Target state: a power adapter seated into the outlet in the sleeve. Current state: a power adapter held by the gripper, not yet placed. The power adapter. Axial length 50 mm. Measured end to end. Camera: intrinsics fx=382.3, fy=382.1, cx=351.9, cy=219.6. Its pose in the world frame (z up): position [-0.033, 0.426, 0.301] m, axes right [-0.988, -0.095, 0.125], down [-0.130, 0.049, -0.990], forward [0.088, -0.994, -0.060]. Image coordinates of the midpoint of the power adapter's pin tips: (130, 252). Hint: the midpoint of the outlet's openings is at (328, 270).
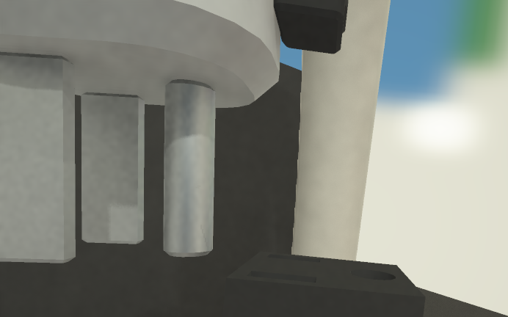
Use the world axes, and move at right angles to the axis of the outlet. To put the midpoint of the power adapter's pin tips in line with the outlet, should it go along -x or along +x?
-x
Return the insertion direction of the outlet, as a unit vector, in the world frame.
[-0.02, 0.00, -1.00]
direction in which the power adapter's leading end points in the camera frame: [-0.04, 1.00, 0.07]
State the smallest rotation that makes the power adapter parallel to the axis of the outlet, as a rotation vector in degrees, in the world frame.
[1, -4, 0]
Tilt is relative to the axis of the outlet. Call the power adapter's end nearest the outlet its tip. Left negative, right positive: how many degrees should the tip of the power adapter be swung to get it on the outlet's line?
-4°
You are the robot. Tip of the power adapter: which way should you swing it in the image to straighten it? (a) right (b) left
b
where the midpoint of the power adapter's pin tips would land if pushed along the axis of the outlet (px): (129, 267)
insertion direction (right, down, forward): [-0.11, 0.99, 0.06]
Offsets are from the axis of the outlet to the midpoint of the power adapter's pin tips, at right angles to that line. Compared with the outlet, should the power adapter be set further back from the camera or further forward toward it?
Further back
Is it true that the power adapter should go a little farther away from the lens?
Yes
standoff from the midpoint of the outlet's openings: 1.6 mm
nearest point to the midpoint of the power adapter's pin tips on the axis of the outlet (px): (329, 258)
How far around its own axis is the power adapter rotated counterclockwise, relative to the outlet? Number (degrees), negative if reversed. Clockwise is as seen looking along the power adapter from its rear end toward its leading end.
1
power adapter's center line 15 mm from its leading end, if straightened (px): (141, 106)
